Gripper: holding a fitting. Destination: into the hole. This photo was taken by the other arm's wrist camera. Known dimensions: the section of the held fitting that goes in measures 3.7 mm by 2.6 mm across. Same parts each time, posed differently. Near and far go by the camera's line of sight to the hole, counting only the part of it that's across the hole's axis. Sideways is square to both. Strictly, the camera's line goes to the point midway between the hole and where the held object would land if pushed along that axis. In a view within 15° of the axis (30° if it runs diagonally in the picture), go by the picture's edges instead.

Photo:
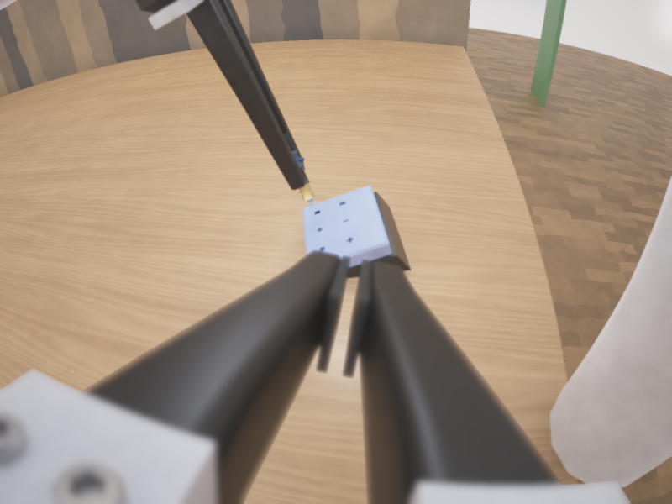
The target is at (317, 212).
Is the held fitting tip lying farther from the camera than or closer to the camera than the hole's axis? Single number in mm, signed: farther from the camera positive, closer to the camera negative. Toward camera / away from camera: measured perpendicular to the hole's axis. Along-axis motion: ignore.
-1.1

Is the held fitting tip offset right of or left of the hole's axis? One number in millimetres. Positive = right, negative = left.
-0.4

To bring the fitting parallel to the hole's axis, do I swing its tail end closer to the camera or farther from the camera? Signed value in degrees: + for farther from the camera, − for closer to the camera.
-17
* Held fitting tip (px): (312, 204)
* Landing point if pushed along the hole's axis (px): (317, 213)

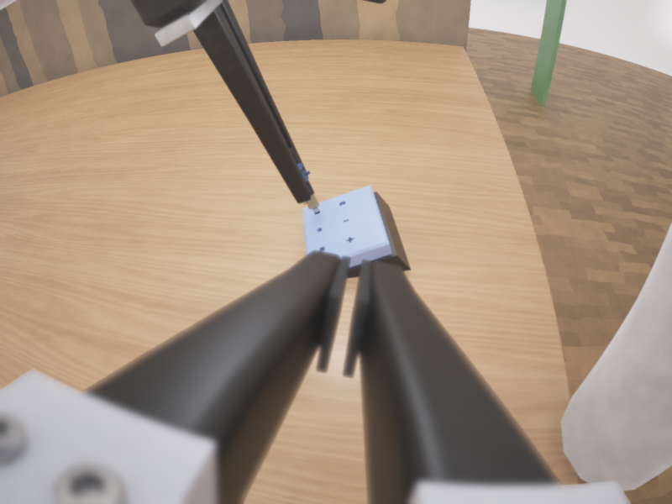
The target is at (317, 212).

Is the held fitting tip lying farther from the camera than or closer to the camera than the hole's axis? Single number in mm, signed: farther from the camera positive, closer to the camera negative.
0.0

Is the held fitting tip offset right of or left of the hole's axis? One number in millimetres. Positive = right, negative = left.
0.0

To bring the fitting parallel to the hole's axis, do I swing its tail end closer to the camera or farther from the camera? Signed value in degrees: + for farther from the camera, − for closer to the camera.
0
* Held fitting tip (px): (316, 211)
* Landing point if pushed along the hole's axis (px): (317, 212)

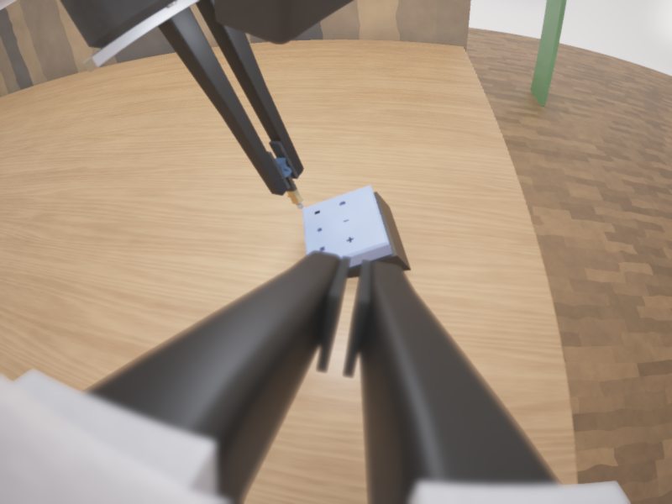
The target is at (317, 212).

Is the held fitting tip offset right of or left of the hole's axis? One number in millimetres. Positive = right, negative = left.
-8.1

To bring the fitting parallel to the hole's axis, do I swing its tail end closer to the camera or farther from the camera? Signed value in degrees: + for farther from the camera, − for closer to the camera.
-7
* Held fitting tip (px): (300, 207)
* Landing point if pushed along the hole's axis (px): (305, 215)

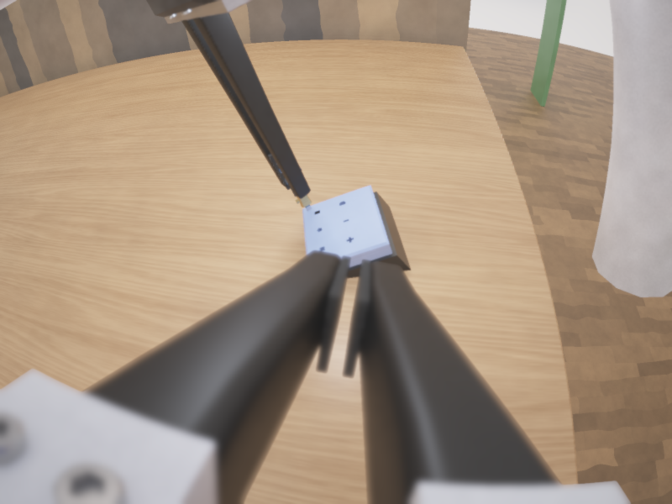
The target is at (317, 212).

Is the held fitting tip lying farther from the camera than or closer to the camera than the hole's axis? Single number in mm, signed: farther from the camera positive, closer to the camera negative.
5.9

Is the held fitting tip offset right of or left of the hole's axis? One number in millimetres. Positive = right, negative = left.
-3.7

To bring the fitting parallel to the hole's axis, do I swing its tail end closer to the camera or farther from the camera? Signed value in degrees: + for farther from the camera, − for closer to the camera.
-1
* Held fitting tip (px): (309, 209)
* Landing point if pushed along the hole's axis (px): (309, 210)

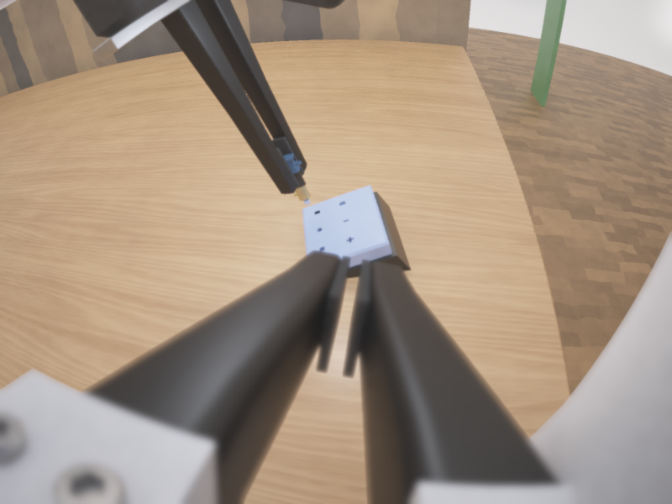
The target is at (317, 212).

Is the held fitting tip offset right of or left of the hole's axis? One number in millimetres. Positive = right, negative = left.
-2.6

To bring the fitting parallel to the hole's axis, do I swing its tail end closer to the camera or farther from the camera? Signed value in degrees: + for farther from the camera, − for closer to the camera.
-1
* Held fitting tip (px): (308, 203)
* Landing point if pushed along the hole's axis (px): (313, 213)

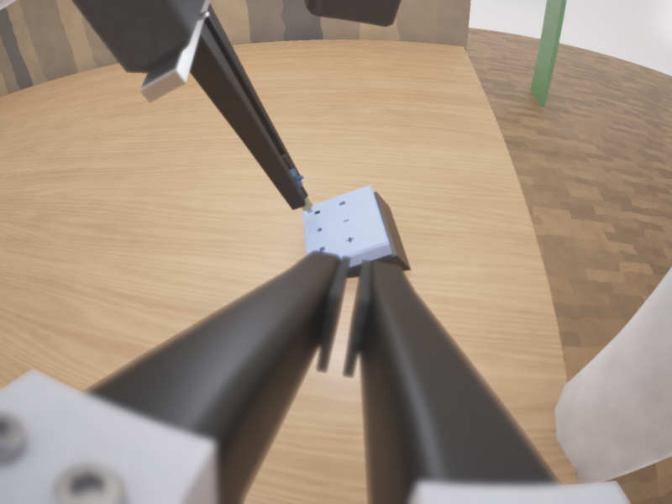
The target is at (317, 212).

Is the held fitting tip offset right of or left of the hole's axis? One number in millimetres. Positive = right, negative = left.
-3.9
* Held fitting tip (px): (310, 211)
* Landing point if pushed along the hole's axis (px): (311, 214)
